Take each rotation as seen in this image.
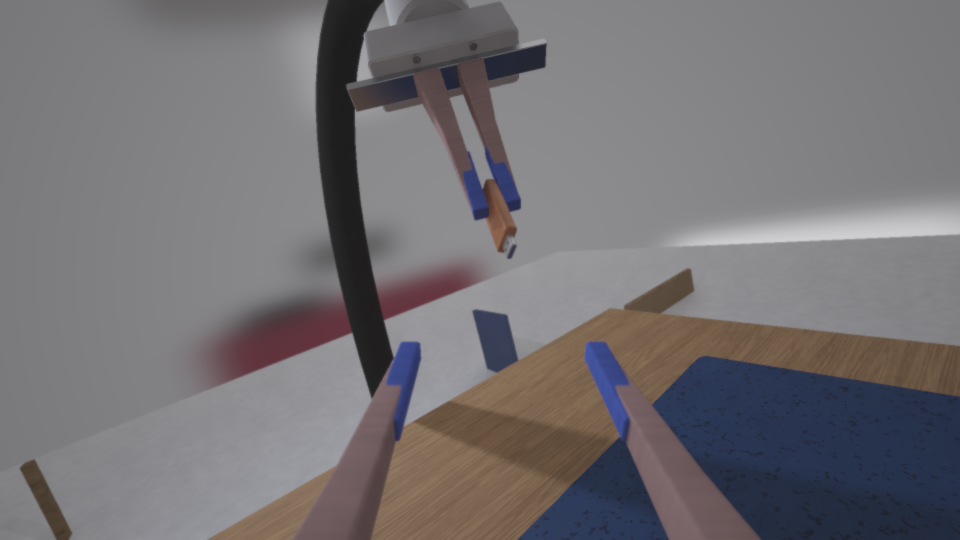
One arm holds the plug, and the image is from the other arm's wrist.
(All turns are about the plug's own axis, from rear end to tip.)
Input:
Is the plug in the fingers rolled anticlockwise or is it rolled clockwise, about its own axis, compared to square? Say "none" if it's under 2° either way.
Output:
clockwise
